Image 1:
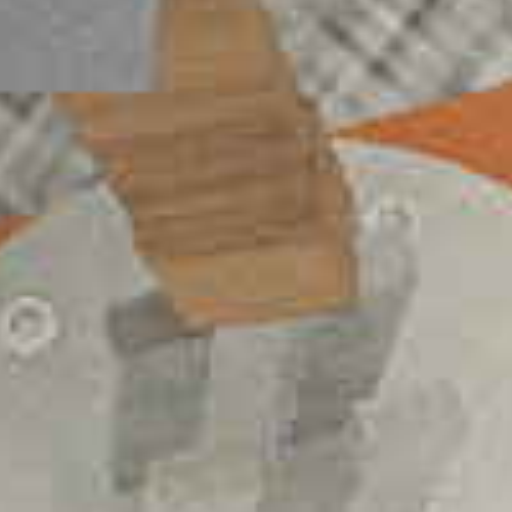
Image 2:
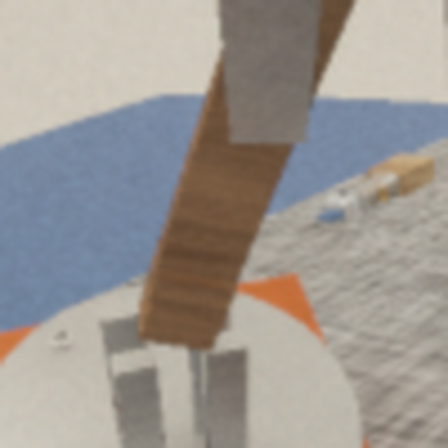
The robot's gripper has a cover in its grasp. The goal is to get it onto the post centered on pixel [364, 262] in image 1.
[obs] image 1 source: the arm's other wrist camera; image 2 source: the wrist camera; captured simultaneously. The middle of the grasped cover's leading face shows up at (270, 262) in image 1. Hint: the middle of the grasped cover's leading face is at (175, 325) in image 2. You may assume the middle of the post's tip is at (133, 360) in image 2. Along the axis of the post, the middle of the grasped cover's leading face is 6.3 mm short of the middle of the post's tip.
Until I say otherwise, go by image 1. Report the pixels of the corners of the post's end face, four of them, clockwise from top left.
(306, 249), (405, 221), (422, 274), (322, 302)
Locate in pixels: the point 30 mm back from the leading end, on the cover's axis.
(170, 74)
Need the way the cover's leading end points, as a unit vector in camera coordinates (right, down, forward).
[0.28, 0.16, 0.95]
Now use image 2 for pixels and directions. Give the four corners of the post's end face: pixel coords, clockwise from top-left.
(108, 355), (152, 346), (158, 365), (113, 374)
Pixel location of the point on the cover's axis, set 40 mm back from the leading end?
(239, 150)
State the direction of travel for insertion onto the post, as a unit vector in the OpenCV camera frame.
[-0.02, 0.57, 0.82]
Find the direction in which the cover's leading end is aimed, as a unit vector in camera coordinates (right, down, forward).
[-0.28, 0.51, 0.81]
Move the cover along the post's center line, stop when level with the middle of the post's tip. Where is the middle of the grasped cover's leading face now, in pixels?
(177, 350)
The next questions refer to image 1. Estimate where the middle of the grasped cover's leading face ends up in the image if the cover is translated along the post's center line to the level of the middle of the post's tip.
(265, 291)
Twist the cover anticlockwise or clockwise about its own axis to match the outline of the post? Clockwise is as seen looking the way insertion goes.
Anticlockwise
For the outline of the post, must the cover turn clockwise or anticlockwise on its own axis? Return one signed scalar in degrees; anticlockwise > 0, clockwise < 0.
14
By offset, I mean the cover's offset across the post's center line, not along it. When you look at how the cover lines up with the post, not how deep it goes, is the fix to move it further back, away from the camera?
Yes
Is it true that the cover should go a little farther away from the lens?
Yes
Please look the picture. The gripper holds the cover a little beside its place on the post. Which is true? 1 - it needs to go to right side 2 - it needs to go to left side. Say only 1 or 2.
1
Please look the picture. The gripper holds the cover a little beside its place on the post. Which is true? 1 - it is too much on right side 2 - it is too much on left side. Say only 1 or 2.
2
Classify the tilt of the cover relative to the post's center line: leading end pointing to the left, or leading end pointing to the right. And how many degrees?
Right, 15°
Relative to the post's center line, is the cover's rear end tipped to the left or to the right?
Left
